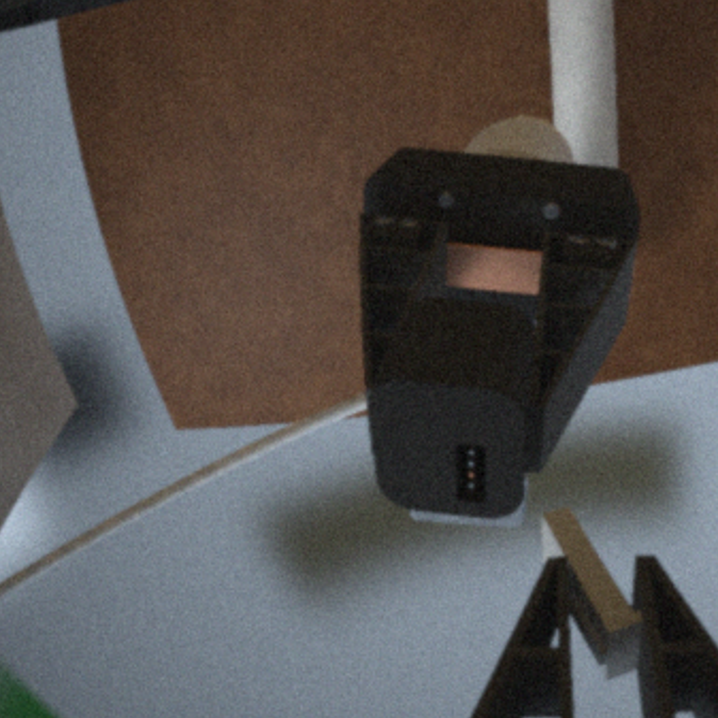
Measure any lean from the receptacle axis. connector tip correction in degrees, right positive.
22
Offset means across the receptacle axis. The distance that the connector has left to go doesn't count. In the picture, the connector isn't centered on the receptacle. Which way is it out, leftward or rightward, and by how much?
Rightward, 17 mm
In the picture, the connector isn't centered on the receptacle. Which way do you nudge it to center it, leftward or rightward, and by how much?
Leftward, 17 mm
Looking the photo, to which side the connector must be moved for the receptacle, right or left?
Left
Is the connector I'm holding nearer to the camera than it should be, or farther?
It's farther than it should be.
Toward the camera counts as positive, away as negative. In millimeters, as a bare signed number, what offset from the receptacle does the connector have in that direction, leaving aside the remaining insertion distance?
-4
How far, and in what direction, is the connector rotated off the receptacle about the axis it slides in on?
4 degrees counterclockwise
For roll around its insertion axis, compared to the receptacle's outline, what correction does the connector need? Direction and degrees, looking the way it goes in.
Clockwise 4°
